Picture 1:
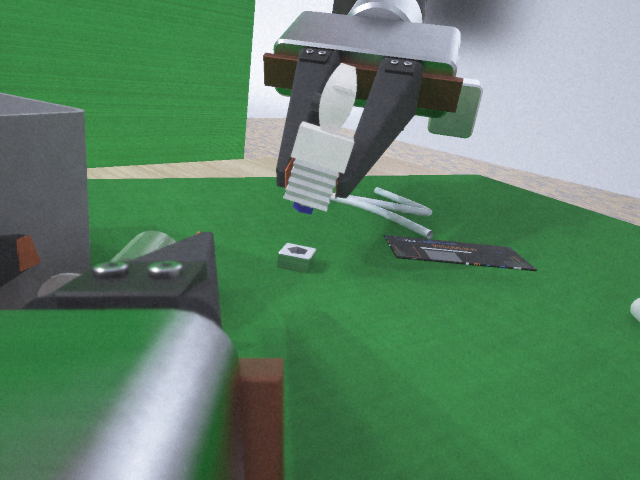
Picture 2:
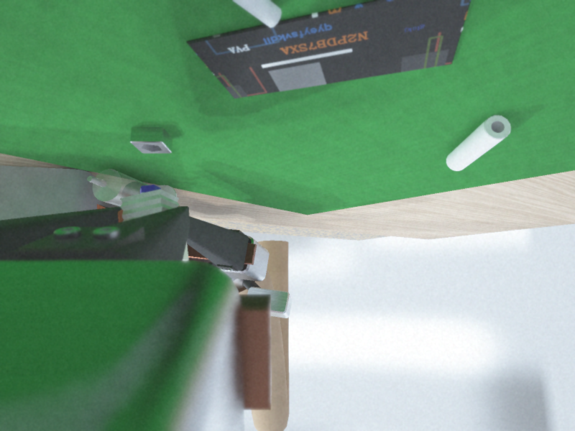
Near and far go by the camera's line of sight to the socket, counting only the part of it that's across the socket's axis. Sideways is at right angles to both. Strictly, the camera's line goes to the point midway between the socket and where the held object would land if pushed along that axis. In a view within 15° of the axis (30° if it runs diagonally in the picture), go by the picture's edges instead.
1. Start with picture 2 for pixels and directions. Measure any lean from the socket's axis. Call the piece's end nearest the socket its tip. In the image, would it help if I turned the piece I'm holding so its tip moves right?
Yes

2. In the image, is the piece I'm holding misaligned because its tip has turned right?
No

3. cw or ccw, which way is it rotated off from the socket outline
ccw

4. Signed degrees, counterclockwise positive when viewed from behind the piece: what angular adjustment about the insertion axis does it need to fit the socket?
-10.0

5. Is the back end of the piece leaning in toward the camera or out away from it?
toward
